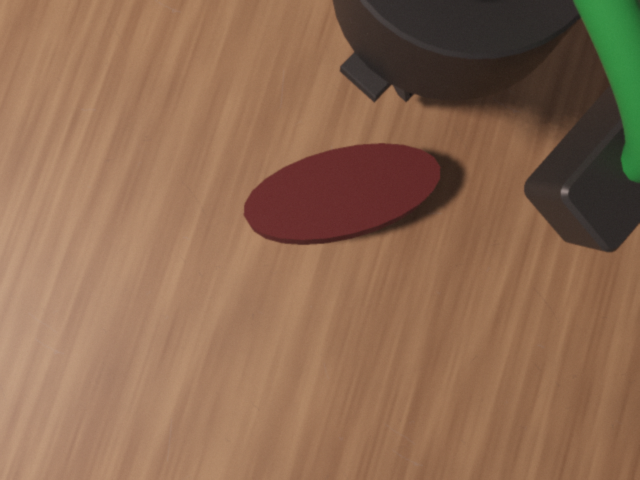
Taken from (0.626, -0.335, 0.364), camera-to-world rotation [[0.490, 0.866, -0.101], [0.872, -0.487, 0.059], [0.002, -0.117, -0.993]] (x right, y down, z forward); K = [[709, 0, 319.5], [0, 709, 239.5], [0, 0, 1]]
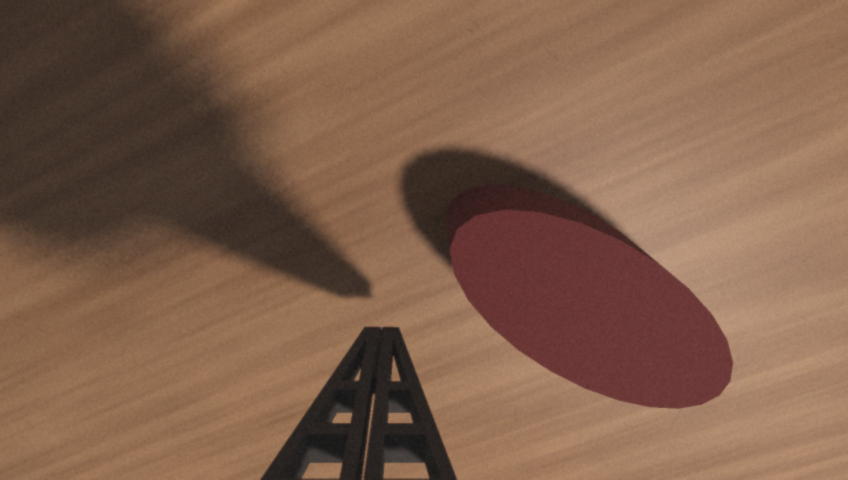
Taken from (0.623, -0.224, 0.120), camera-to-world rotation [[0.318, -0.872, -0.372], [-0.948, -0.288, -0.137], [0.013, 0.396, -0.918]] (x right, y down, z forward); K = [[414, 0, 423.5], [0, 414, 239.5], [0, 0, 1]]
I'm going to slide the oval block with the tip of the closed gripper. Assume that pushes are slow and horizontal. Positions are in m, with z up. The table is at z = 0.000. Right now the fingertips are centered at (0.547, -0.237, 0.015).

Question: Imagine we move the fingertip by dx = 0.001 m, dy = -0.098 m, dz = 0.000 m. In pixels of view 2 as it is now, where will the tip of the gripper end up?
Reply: (665, 407)

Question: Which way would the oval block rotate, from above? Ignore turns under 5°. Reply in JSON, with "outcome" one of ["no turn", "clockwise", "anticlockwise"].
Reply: {"outcome": "no turn"}

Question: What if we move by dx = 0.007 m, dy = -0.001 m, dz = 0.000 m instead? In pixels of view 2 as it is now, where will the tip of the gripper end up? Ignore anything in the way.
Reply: (391, 316)

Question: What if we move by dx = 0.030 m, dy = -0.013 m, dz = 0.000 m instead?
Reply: (456, 261)
